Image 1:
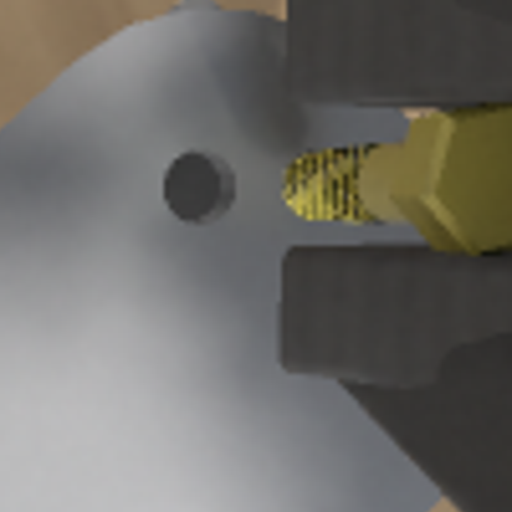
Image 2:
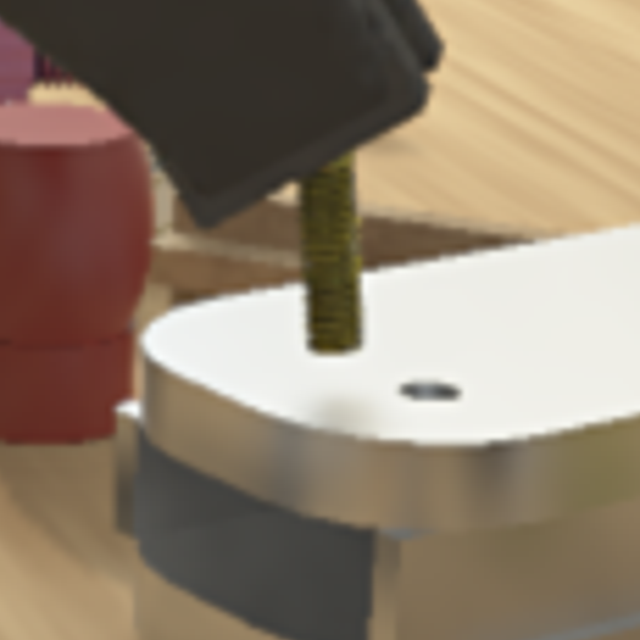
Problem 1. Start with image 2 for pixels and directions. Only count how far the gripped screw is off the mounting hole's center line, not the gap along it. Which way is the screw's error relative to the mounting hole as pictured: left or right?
Left

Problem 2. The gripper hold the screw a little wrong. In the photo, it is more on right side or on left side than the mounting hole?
Left side

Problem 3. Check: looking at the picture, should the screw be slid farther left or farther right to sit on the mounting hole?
Farther right

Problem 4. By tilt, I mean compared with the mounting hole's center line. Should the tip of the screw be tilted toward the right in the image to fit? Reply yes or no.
no

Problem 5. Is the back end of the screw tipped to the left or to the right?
left

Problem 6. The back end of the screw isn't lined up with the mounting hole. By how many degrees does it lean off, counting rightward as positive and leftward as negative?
-6°
